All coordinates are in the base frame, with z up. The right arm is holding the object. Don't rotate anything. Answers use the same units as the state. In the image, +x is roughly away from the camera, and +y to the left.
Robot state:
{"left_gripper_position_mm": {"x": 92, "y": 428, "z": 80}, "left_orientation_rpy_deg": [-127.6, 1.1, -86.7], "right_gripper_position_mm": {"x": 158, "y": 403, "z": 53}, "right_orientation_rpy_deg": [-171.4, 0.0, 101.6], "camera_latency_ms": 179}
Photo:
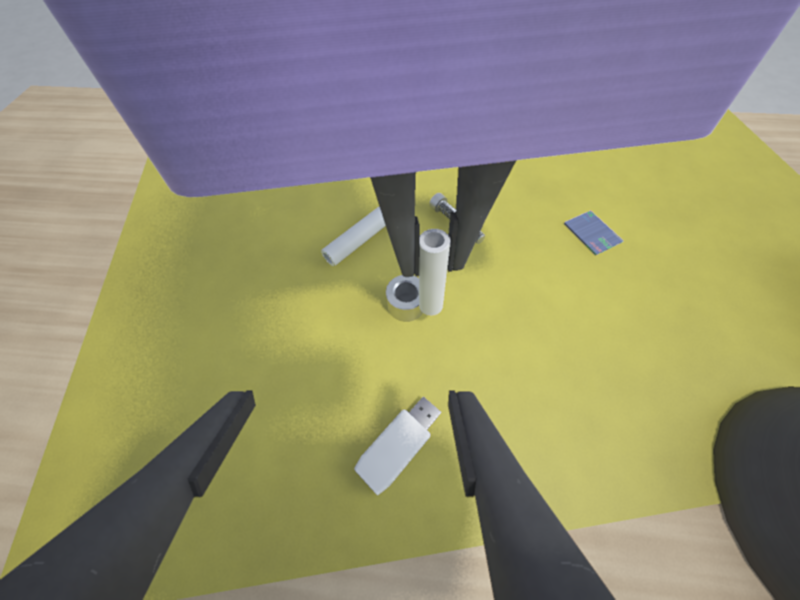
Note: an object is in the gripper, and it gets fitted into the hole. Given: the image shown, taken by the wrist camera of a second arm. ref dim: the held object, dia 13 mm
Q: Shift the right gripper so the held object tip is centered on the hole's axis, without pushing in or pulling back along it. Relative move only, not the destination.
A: {"x": 10, "y": 14, "z": 0}
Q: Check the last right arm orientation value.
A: [-171.4, 0.0, 101.6]
